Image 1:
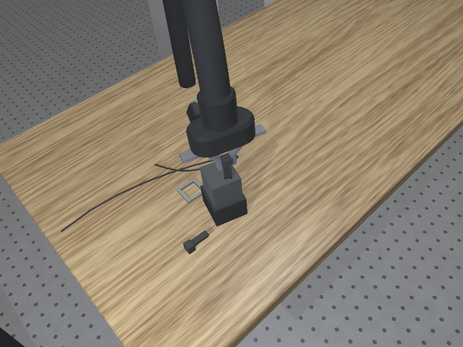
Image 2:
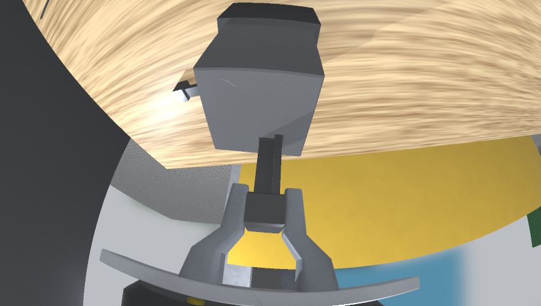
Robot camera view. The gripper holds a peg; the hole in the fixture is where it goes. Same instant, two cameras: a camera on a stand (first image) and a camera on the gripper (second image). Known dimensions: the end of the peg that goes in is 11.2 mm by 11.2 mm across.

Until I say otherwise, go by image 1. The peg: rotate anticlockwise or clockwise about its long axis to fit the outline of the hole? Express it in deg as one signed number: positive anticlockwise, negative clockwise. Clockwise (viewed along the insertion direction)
0
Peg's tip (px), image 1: (227, 176)
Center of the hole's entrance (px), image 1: (227, 177)
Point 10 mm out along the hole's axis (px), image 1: (227, 172)
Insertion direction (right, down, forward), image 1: [0.08, 0.67, 0.74]
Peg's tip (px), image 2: (270, 143)
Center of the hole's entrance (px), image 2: (270, 141)
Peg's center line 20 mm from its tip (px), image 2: (267, 178)
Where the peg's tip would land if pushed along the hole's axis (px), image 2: (270, 141)
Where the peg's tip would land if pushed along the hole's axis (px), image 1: (227, 177)
